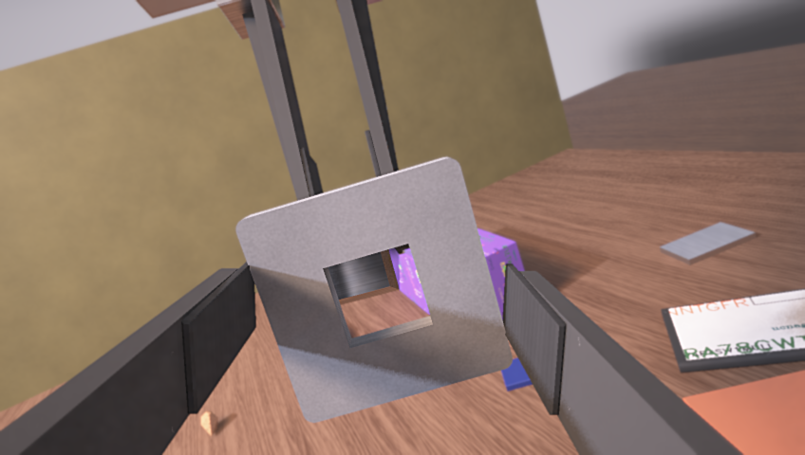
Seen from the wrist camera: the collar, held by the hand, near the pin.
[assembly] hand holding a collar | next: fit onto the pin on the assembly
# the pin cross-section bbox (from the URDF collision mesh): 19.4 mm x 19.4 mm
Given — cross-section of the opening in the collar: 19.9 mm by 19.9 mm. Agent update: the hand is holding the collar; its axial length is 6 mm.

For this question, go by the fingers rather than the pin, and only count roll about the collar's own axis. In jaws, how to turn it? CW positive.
+17°
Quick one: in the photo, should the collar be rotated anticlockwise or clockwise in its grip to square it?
It should be rotated clockwise in its grip.
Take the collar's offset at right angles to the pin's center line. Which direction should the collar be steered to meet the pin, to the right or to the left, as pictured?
It should be steered to the left.
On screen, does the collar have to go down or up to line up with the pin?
Up
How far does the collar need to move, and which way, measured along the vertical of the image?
5 mm toward the top
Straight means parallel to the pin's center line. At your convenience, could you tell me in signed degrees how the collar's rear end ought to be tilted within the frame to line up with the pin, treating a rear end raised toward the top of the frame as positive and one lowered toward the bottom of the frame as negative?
+2°
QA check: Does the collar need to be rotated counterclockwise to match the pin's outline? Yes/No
No
